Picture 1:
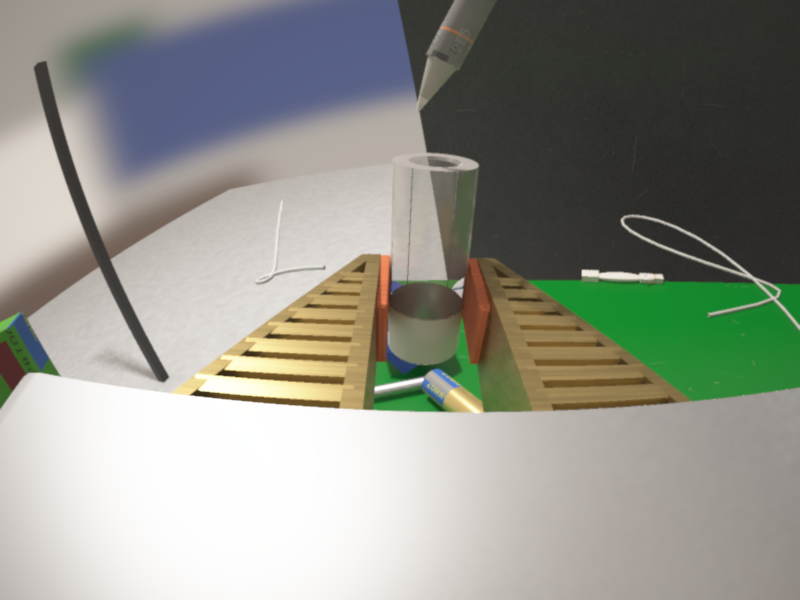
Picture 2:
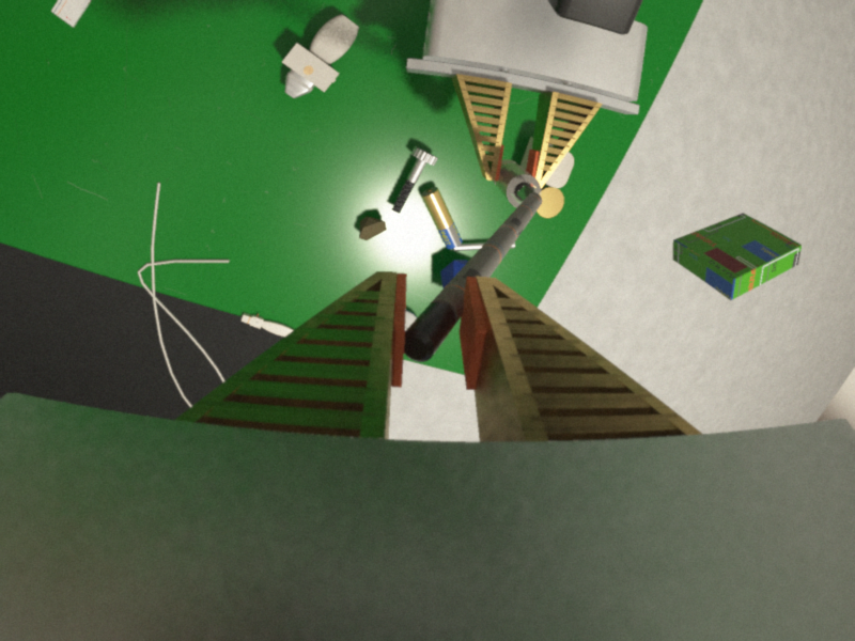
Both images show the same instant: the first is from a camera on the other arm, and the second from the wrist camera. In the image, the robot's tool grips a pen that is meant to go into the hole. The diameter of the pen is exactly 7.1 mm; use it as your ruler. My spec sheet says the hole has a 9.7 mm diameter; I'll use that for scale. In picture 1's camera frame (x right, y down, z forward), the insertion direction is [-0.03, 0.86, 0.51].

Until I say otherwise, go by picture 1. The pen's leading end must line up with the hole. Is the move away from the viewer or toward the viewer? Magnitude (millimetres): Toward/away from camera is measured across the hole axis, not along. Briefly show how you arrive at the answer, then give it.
Picture 1: leading end at [418, 110], hole at [435, 161]
Picture 2: leading end at [538, 195], hole at [524, 191]
Let g be the gap along the axis, d the offset away from picture 1's camera, and s the offset to the right in picture 1
s ≈ -4.1 mm
In picture 1 it looks 10.2 mm out along the axis: 0.98 g + 0.2 d = 10.2
In picture 2 it looks 3.5 mm across the axis (right is positive): -0.85 d - 0.53 s = 3.5
Solving: g = 10.7 mm, d = -1.6 mm
Answer: away, 1.6 mm
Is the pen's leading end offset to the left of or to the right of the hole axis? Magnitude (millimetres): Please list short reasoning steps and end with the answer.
Leading end at [418, 110], hole at [435, 161]
Gap along the axis ≈ 10.8 mm
Pushed straight in, it lands at [415, 161]
Its miss has a component of 20.0 px to the left
Scale that way ≈ 4.85 px/mm
Offset = 20.0 / 4.85 = 4.1 mm
Answer: left, 4.1 mm
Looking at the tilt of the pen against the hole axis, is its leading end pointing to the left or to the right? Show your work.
Leading end at [418, 110]
20 mm back along its center line: [462, 23]
If it were straight, that would be at [422, 12]
The difference has a component of 41.5 px to the right
At about 5.21 px/mm, that's 41.5 / 5.21 = 8.0 mm
Its rear end leans asin(8.0 / 20) = 24° that way, so its leading end points to the left
Answer: left
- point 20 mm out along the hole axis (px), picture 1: [441, 66]
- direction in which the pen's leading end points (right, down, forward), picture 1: [-0.43, 0.79, 0.43]
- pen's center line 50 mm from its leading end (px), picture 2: [517, 221]
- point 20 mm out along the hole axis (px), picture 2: [533, 202]
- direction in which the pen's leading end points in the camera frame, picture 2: [0.38, -0.44, 0.82]
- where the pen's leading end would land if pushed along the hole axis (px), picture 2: [532, 190]
